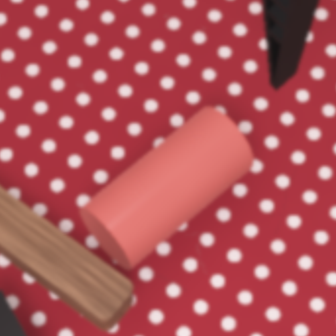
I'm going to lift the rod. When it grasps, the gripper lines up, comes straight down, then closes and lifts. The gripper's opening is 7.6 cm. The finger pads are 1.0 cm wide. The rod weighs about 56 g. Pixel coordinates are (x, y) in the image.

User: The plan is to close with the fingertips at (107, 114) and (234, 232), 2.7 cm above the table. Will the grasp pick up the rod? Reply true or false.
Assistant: false
